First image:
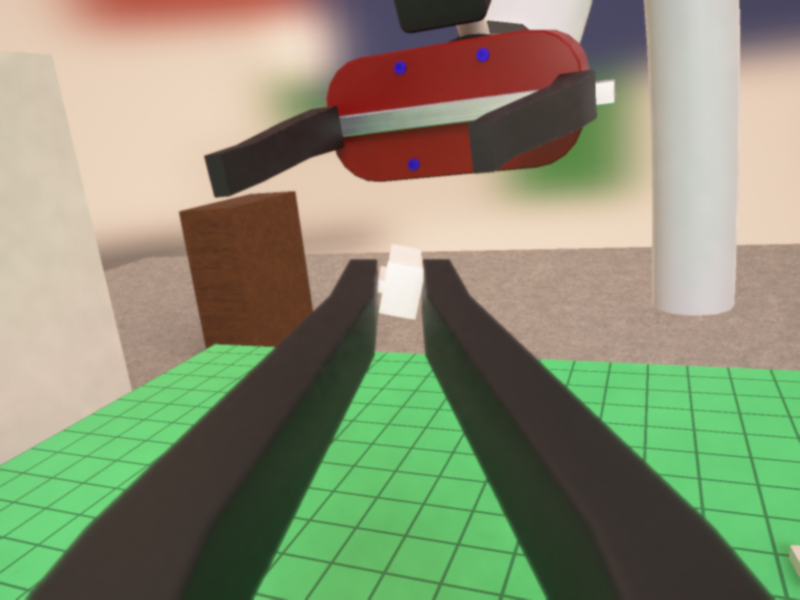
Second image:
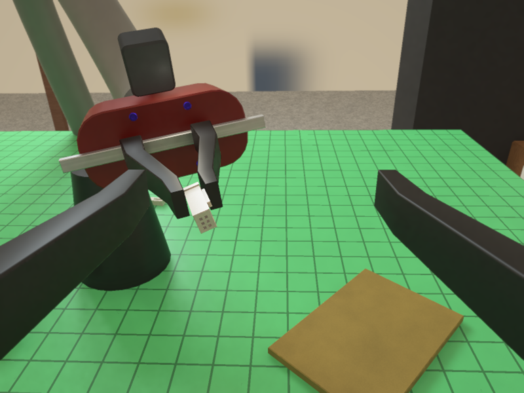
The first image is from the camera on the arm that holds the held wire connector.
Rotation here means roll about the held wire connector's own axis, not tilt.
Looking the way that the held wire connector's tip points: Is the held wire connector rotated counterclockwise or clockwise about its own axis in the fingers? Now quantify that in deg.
Clockwise, 10°

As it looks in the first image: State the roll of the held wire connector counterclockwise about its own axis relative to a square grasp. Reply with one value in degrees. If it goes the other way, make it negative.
-10

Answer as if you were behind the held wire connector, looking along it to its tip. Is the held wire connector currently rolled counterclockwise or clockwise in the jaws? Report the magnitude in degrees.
Clockwise, 10°

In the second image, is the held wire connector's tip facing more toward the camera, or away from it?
Toward

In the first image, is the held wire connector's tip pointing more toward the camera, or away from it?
Away
